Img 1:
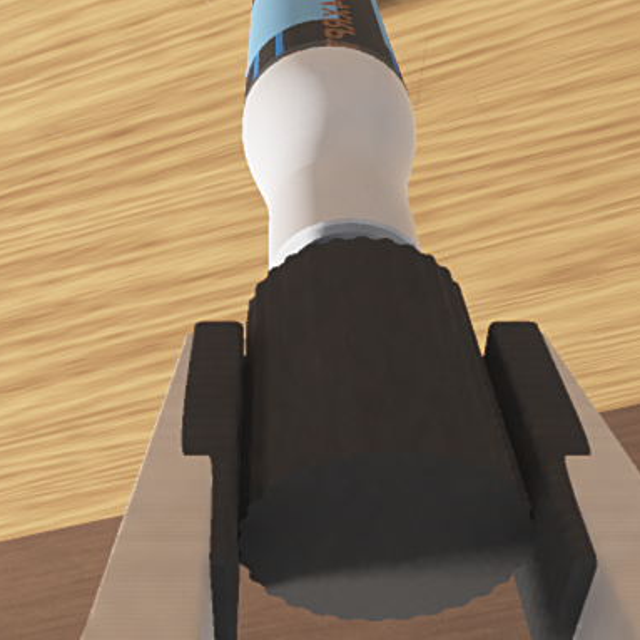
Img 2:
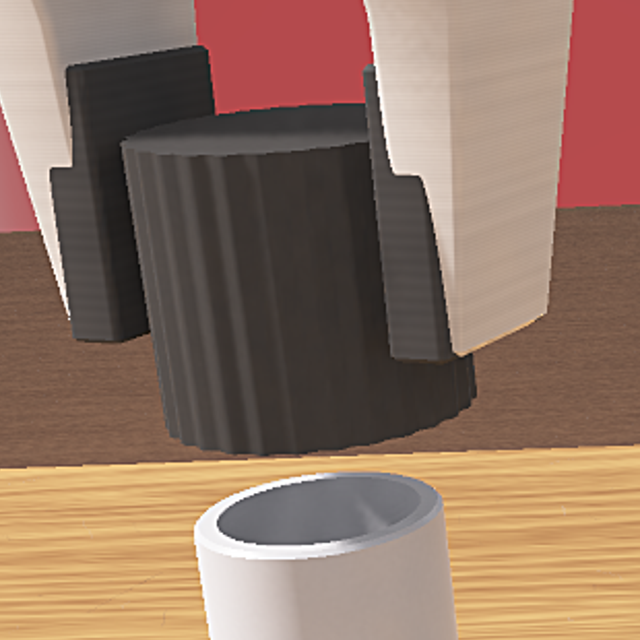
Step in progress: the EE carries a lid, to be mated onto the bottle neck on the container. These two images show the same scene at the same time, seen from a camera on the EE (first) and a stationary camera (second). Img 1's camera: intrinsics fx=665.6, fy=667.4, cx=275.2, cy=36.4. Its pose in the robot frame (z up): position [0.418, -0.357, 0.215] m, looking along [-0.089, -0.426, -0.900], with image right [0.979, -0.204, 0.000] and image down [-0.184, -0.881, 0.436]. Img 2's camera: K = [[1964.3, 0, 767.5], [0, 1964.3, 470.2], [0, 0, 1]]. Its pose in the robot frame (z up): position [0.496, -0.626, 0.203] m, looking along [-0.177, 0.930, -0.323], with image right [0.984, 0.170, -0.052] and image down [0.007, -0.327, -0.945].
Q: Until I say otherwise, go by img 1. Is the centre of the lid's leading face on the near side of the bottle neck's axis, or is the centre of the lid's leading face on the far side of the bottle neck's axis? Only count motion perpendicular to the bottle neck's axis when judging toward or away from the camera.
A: Near side

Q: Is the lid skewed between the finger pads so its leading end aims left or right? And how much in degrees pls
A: 0 degrees
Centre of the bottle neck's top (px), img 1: [347, 282]
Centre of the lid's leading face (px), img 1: [355, 320]
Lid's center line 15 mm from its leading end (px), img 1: [367, 416]
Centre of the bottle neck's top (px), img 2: [319, 509]
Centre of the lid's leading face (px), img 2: [323, 407]
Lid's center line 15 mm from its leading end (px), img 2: [305, 268]
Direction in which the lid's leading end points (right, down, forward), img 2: [0.05, 0.95, 0.32]
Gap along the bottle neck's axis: 10.4 mm
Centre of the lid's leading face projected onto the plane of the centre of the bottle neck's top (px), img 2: [335, 499]
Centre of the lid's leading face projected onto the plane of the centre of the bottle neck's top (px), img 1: [348, 267]
